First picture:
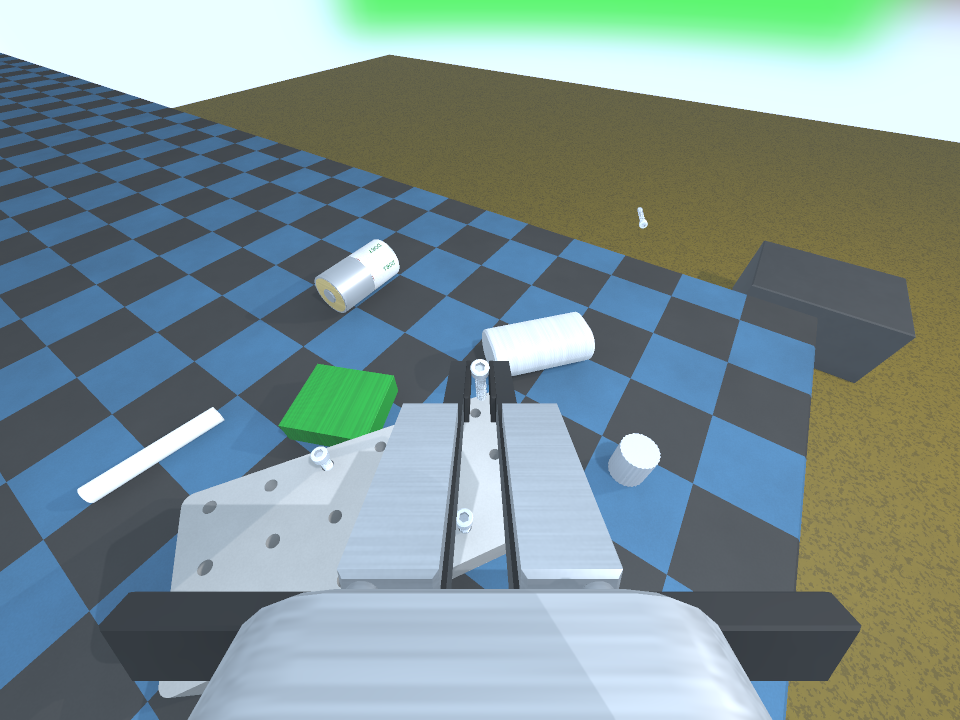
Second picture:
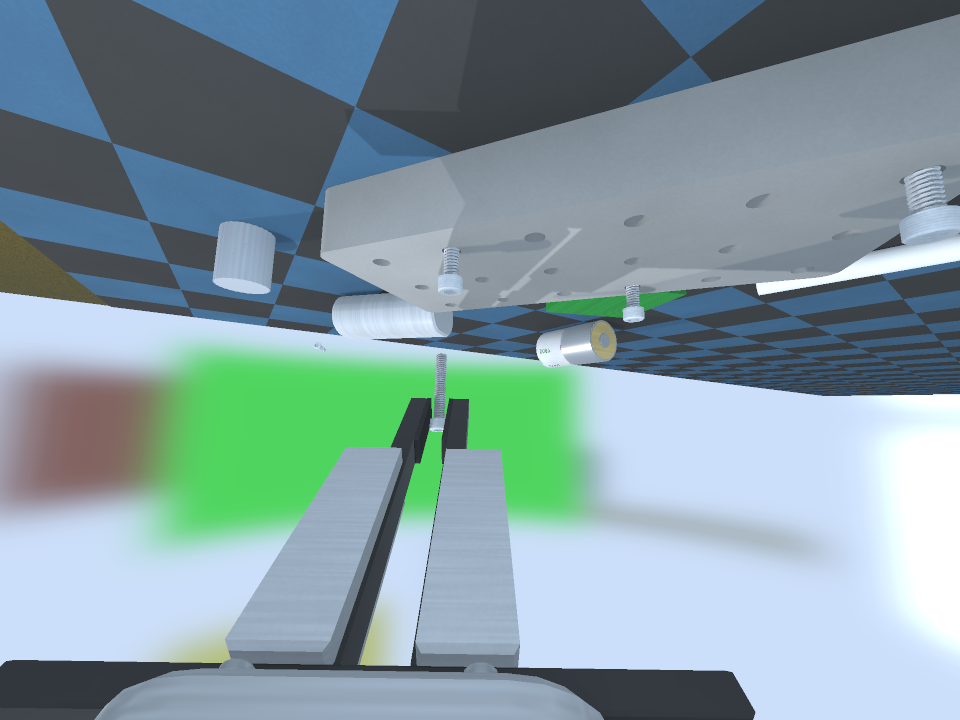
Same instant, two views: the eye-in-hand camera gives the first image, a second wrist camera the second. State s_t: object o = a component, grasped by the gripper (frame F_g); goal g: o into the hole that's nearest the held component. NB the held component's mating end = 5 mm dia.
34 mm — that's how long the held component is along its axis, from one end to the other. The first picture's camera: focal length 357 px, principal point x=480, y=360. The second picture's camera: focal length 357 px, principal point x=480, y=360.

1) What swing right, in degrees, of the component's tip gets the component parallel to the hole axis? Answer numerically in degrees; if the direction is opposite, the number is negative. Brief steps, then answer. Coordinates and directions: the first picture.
Tip at x=481, y=396
30 mm back along its center line: x=480, y=371
If it were straight, that would be at x=481, y=356
The difference has a component of 1.8 px left
At about 2.36 px/mm, that's 1.8 / 2.36 = 0.8 mm
Its tail end leans asin(0.8 / 30) = 2° that way, so its tip points right
=> -2
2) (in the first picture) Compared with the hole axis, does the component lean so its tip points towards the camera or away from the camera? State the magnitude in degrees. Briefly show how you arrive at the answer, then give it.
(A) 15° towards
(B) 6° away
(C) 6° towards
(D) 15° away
If it were straight, the component would be seen about 35° from end-on
It's seen about 20° from end-on
Its tail end leans 35 - 20 = 15° towards the camera, so its tip points away from the camera
=> D
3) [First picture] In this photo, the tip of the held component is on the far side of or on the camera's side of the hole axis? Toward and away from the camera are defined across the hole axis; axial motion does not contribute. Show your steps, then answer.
The first picture: tip at x=481, y=396, hole at x=475, y=413
The second picture: tip at x=441, y=355, hole at x=451, y=305
Let g be the gap along the axis, d the offset away from the first picture's camera, and s the offset to the right in the first picture
s ≈ 3.2 mm
In the first picture it looks 8.2 mm out along the axis: 0.53 g + 0.85 d - 0.01 s = 8.2
In the second picture it looks 22.7 mm out along the axis: 0.96 g + 0.28 d + 0.02 s = 22.7
Solving: g = 25.4 mm, d = -6.1 mm
=> Camera's side
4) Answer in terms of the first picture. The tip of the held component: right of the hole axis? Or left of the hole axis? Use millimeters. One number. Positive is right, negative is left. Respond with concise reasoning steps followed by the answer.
Tip at x=481, y=396, hole at x=475, y=413
Gap along the axis ≈ 25.3 mm
Pushed straight in, it lands at x=481, y=422
Its miss has a component of 5.7 px right
Scale that way ≈ 1.81 px/mm
Offset = 5.7 / 1.81 = 3.1 mm
=> 3.1
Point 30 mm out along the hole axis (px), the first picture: x=474, y=380
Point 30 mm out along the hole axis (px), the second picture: x=449, y=367
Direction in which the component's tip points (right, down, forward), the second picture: [-0.01, -0.93, 0.38]
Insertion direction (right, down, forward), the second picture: [0.02, -0.99, 0.13]
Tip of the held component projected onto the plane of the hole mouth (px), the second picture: x=443, y=301
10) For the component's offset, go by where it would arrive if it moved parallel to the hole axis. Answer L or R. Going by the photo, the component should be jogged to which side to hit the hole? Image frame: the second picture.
R
